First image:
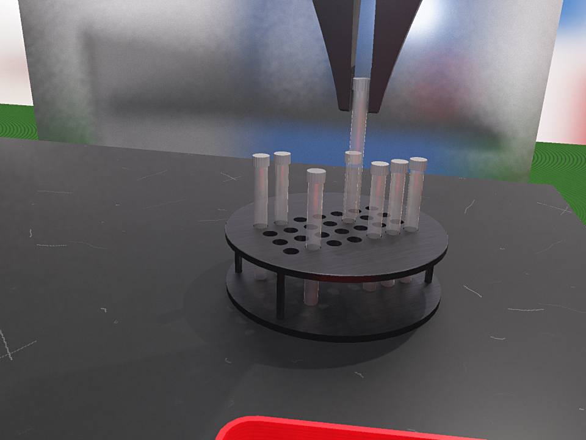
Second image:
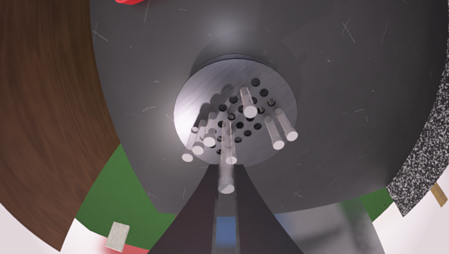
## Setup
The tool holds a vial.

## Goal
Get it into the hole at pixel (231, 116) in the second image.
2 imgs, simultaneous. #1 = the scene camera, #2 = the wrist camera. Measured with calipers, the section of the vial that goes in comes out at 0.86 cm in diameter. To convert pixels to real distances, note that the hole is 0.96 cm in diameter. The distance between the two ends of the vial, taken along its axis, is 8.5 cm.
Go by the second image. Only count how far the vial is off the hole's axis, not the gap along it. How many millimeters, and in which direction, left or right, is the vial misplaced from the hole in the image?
5.6 mm, left
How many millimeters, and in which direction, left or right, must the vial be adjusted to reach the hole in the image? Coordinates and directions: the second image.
5.6 mm, right
